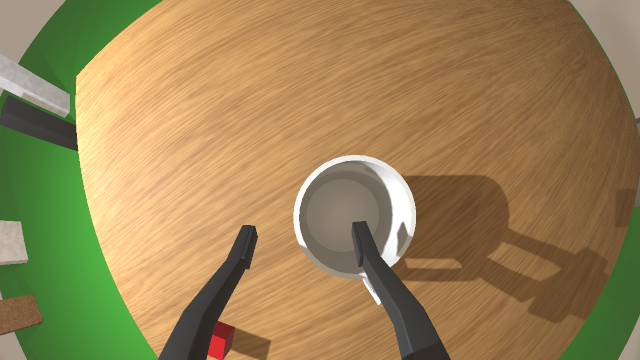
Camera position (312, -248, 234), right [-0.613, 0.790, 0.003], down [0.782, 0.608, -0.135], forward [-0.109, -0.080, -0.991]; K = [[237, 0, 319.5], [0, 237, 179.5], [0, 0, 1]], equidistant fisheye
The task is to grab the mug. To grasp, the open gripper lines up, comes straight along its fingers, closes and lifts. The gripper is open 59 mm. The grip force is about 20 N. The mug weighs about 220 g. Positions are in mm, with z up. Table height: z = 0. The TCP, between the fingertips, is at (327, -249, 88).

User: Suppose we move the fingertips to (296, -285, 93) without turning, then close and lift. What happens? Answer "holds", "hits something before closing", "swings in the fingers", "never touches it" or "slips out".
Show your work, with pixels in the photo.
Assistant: Open fingertips: (242, 155) and (336, 150)
Their height above the table: 93 mm
Way in: clear.
Between the pads: nothing. They close 4 mm to the side of it.
Answer: never touches it

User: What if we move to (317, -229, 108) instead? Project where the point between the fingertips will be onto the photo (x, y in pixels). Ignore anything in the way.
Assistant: (342, 239)

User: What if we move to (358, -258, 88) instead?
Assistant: (262, 258)
